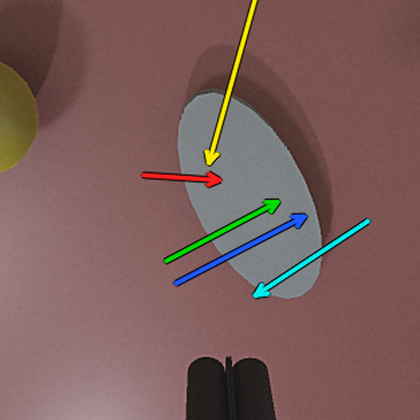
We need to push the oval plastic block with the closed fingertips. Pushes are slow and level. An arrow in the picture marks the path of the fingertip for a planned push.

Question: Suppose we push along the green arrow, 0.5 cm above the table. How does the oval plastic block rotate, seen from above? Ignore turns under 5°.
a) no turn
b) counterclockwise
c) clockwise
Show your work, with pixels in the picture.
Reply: The push goes from [166, 261] to [277, 201].
In the picture, it goes mostly right.
The center of mass is at [251, 198].
The push's line passes below the center of mass.
Pushing right, below the center of mass, turns it counterclockwise.
Answer: b
